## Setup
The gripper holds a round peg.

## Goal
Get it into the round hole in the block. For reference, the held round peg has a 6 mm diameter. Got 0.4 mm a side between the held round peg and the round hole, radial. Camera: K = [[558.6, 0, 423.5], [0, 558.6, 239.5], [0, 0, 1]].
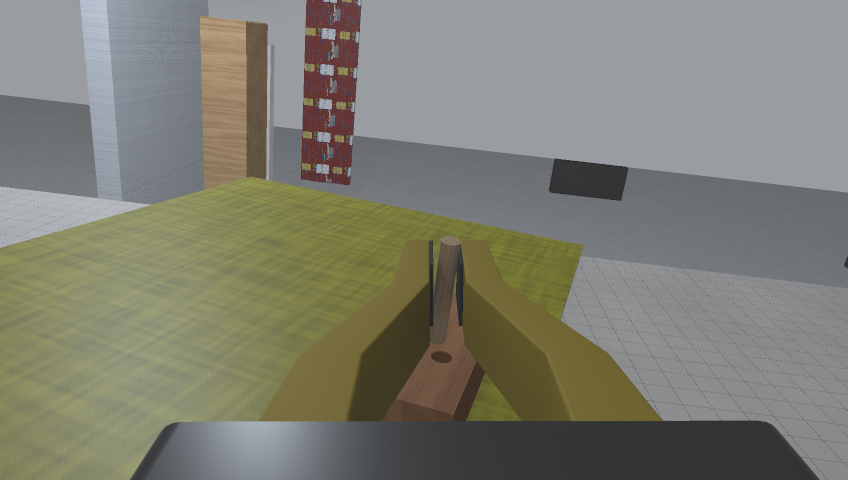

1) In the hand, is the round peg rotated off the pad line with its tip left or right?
left
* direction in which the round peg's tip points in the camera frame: [-0.11, 0.89, 0.44]
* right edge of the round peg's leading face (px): [445, 339]
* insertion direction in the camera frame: [-0.10, 0.94, 0.33]
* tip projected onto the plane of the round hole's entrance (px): [434, 356]
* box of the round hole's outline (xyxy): [431, 351, 452, 362]
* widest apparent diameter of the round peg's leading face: 19 px
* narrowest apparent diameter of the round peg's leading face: 11 px

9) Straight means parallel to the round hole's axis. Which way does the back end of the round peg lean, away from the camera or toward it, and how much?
Toward the camera, 6.9 degrees.

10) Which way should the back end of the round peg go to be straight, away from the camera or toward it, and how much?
Away from the camera, 6.9 degrees.
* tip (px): [436, 338]
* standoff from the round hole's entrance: 6.5 mm
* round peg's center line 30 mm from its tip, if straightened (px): [447, 251]
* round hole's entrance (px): [442, 356]
